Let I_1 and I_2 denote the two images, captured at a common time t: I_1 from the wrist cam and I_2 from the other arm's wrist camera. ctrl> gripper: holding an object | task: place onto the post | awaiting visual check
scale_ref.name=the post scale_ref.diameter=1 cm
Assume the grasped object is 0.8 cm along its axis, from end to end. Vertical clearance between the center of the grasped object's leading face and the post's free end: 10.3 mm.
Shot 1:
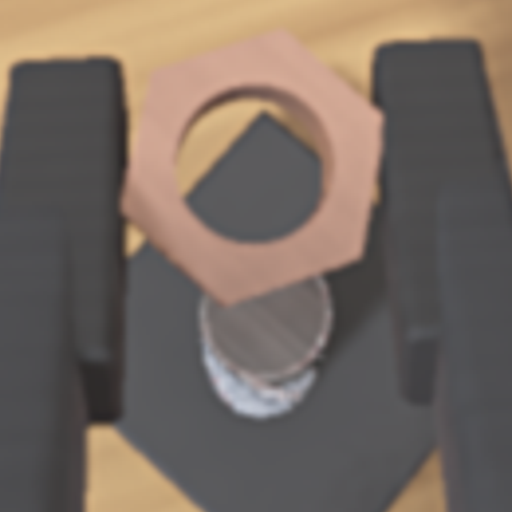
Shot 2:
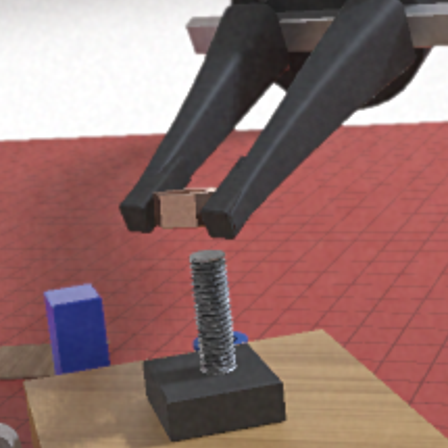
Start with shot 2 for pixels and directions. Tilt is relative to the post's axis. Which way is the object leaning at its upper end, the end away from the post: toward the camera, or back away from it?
Back away from it
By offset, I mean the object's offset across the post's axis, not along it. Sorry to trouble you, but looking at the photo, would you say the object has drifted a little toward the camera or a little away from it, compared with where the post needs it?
toward
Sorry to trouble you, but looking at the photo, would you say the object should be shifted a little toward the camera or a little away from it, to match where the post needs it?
away
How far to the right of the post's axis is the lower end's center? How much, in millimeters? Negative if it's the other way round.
-3.8
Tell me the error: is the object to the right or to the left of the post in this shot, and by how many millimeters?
To the left, 3.8 millimeters
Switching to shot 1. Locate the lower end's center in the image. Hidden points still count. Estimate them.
(249, 174)
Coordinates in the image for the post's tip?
(265, 311)
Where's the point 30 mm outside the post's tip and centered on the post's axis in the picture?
(271, 240)
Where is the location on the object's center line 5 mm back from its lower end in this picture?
(252, 168)
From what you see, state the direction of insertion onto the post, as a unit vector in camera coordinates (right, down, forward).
[-0.07, 0.39, 0.92]
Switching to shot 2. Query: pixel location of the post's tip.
(206, 254)
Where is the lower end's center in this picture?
(189, 224)
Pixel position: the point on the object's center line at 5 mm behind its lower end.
(187, 205)
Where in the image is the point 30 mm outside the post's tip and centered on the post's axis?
(195, 142)
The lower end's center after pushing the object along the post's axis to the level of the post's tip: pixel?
(193, 263)
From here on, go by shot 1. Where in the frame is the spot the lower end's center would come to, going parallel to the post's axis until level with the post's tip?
(249, 203)
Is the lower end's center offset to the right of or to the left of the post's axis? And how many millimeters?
1.5 mm left
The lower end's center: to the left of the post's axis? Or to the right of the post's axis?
left
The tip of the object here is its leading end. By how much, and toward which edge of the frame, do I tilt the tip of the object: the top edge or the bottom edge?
7° toward the bottom edge
